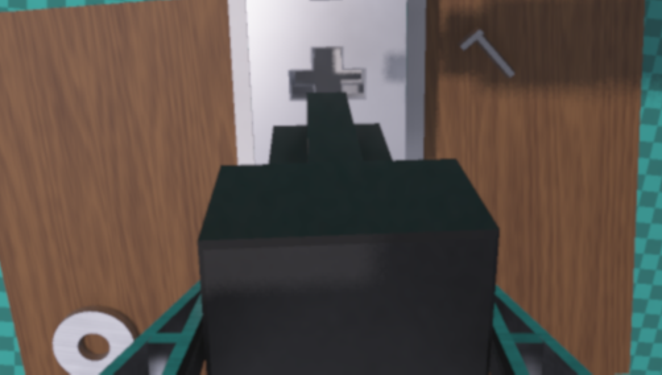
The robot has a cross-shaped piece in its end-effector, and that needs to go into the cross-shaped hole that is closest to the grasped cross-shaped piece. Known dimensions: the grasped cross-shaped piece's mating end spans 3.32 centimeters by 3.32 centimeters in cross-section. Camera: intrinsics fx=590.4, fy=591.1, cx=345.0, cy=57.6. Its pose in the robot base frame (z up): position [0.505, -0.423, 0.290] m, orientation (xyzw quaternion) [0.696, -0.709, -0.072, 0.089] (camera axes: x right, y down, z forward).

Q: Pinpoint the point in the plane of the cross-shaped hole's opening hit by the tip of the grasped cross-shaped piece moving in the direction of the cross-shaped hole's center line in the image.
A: (327, 73)

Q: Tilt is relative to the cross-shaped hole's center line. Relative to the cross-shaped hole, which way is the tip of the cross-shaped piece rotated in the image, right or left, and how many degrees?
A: Left, 3 degrees

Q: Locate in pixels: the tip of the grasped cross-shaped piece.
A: (326, 142)

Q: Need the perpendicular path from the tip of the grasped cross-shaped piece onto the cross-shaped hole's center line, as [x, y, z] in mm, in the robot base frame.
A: [-5.5, 0.0, 0.0]

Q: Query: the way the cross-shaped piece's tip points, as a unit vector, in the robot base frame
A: [0.02, 0.05, -1.00]

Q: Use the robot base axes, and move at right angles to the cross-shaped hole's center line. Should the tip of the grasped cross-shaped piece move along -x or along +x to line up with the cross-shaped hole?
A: -x

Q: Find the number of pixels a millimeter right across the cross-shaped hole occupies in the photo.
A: 2.2

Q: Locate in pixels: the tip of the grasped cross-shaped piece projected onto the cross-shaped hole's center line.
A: (326, 159)

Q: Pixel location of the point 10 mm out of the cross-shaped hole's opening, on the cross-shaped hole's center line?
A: (327, 90)

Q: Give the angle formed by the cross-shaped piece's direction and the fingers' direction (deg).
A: 4

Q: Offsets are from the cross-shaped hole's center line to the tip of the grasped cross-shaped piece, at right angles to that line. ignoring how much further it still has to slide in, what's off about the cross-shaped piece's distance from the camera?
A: it's too close

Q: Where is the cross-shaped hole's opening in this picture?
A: (327, 84)

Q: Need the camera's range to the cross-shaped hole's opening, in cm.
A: 27.3 cm

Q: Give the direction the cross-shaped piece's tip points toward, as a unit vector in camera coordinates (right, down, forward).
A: [-0.07, -0.25, 0.97]

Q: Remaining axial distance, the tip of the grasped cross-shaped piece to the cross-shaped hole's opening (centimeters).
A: 8.78 cm

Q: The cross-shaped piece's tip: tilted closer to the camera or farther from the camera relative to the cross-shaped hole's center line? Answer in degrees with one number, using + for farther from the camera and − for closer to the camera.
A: -1

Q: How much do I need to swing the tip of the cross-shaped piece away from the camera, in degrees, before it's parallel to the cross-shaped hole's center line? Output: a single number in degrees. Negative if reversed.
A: 1
